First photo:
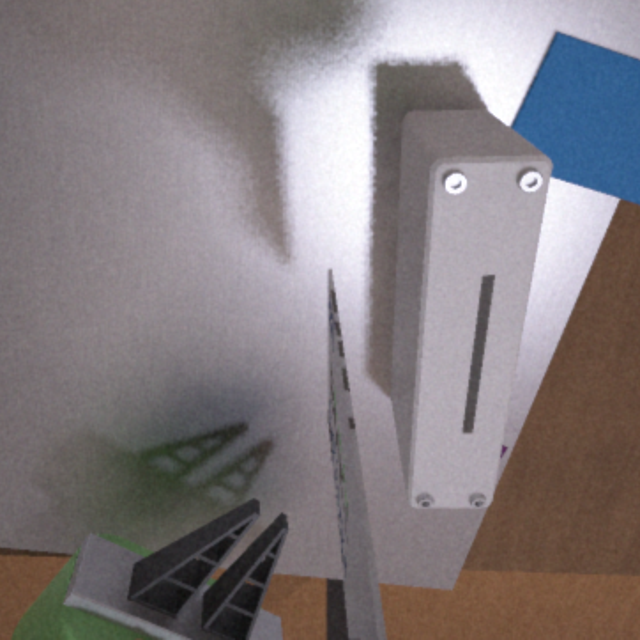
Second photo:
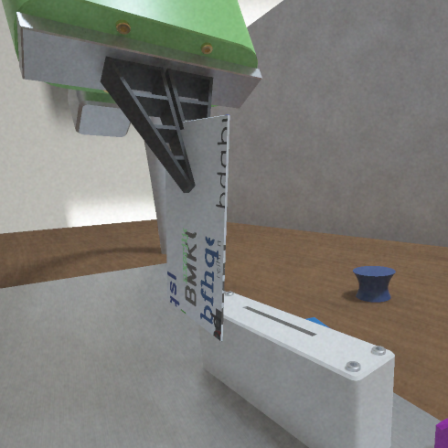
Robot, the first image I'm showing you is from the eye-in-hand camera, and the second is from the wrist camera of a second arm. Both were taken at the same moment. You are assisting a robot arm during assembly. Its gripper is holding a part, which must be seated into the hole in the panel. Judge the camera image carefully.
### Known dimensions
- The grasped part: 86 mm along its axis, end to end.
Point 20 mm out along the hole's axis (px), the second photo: (273, 283)

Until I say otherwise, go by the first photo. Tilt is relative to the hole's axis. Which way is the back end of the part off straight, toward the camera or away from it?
Away from the camera, by 6.2°.

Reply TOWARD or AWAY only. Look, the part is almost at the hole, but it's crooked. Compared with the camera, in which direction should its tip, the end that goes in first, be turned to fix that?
AWAY
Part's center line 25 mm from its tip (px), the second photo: (191, 267)

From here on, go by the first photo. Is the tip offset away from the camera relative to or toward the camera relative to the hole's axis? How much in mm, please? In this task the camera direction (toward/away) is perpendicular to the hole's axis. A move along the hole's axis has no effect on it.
20.5 mm toward

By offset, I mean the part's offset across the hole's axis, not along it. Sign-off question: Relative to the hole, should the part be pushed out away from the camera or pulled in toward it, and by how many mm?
Out away from the camera, 20.5 mm

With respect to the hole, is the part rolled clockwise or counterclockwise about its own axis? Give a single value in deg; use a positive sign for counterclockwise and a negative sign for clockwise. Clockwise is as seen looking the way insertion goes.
-0.9

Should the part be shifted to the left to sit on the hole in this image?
No

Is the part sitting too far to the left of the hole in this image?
Yes
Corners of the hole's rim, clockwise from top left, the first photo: (482, 275), (495, 275), (472, 433), (461, 433)
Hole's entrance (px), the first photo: (477, 361)
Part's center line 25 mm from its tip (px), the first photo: (340, 445)
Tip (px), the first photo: (329, 353)
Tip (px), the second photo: (191, 318)
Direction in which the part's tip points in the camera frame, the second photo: [-0.08, 0.96, 0.27]
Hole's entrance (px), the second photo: (275, 319)
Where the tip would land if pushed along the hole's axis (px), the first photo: (329, 328)
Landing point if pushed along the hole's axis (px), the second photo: (194, 337)
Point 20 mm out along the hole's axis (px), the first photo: (500, 419)
